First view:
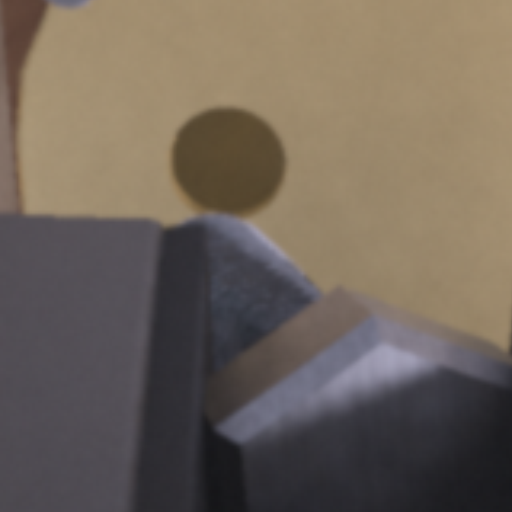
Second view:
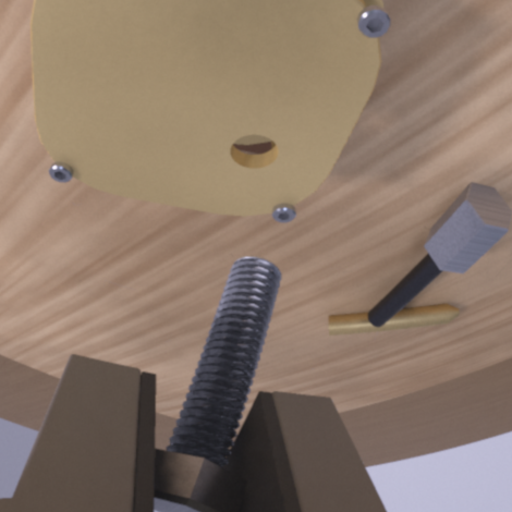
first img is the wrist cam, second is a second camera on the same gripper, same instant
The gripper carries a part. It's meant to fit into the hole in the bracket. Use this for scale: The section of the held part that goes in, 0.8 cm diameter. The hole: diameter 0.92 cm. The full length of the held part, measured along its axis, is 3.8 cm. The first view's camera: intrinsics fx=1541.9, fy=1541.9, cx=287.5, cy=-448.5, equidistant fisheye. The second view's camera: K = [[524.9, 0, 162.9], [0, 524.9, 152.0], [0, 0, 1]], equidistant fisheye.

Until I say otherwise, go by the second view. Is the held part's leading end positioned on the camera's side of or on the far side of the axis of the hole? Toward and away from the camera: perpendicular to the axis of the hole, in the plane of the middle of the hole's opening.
camera's side
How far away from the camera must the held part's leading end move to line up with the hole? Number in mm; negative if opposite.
2.7
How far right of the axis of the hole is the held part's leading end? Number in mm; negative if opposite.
0.9
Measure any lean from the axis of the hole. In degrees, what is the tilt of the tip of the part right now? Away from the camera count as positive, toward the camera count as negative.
+6°
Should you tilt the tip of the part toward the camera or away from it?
toward
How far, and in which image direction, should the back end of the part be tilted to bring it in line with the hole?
12° to the right
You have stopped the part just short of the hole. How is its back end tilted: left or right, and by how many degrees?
Left, 12°
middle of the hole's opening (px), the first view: (226, 164)
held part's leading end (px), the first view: (209, 273)
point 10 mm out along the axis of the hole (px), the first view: (221, 184)
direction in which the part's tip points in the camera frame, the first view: [-0.23, 0.22, 0.95]
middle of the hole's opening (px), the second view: (254, 152)
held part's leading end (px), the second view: (257, 271)
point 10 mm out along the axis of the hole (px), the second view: (253, 192)
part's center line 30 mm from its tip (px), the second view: (196, 455)
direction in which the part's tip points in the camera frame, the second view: [0.34, -0.63, 0.70]
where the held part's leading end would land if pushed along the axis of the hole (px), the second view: (258, 142)
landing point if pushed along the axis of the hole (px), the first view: (227, 199)
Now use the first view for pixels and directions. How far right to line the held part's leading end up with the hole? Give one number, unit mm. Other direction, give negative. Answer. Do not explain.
-0.1
